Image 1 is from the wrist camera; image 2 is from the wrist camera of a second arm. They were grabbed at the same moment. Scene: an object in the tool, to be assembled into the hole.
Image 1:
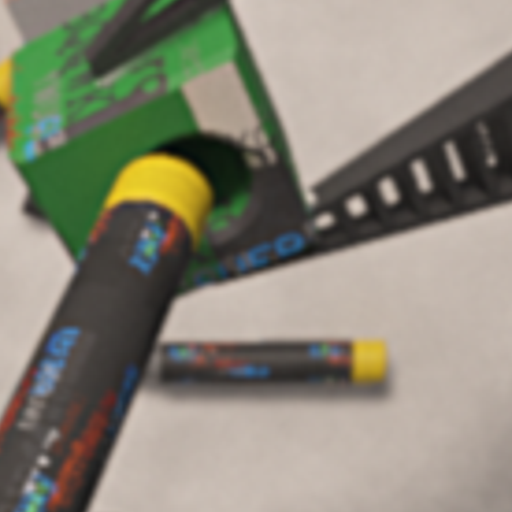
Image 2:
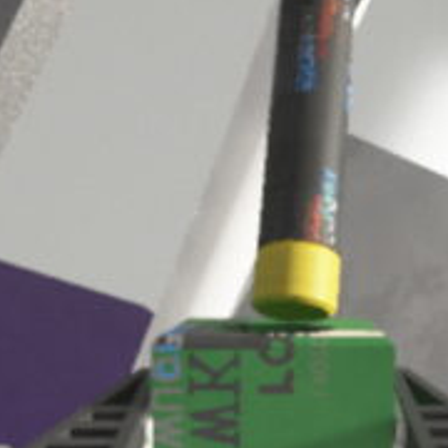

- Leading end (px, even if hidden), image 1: (165, 196)
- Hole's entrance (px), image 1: (196, 192)
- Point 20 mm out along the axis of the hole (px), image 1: (207, 254)
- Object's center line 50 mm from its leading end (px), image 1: (80, 383)
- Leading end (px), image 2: (292, 312)
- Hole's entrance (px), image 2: (274, 328)
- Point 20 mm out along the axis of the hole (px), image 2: (274, 230)
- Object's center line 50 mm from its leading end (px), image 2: (309, 102)
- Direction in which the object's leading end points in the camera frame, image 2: [-0.08, 0.96, -0.25]
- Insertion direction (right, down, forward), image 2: [-0.01, 1.00, 0.10]
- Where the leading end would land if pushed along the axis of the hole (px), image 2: (292, 326)
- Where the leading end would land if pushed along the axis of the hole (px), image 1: (164, 187)

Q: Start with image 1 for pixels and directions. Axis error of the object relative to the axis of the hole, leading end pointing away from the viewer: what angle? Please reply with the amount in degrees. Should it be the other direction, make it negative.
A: -1

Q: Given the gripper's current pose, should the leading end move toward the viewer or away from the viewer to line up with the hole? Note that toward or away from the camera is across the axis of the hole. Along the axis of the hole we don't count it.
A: Away

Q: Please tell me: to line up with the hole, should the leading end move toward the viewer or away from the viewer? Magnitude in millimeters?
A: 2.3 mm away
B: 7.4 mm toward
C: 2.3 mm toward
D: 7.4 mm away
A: A

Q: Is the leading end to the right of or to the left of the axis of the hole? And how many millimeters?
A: Left, 5.7 mm

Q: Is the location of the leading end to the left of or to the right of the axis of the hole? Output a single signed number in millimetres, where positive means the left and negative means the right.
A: 5.7

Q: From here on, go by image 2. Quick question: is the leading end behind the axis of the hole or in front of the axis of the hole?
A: Behind

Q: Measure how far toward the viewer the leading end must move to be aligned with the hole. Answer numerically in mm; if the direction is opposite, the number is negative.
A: 4.9
